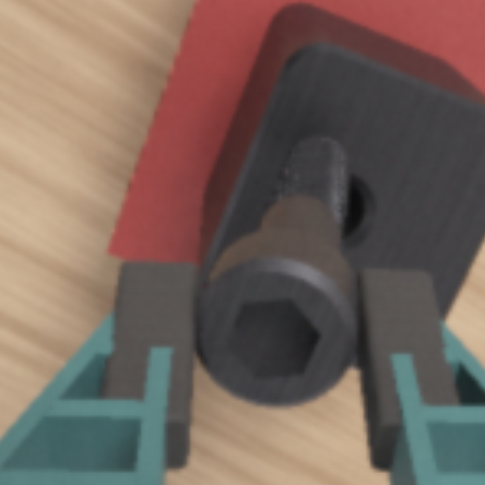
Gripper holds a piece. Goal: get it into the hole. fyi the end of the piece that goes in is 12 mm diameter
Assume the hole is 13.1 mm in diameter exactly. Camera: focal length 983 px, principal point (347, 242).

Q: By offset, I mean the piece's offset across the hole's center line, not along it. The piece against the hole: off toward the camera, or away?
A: toward the camera
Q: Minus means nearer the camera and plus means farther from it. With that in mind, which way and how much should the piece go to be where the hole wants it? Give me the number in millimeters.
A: +12 mm
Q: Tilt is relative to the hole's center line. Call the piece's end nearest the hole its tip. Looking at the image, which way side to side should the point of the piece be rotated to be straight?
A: Left
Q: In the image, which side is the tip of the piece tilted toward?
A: Right
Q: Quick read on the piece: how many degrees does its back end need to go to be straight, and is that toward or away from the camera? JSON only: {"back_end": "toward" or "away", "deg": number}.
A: {"back_end": "away", "deg": 3}
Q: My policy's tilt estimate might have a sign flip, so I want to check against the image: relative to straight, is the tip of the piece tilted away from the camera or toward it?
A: The tip is tilted away from the camera.
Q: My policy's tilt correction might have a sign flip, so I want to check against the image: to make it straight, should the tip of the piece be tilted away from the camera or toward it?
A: The tip should be tilted toward the camera.
